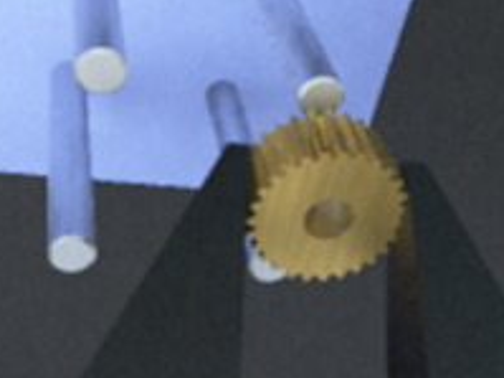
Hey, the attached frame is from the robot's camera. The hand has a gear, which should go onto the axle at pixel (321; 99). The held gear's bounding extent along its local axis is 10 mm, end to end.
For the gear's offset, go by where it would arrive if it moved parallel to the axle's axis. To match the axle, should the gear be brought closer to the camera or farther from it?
Closer
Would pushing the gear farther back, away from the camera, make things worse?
Yes
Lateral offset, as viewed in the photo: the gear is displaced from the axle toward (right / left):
Left
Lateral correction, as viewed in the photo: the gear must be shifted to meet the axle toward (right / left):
Right
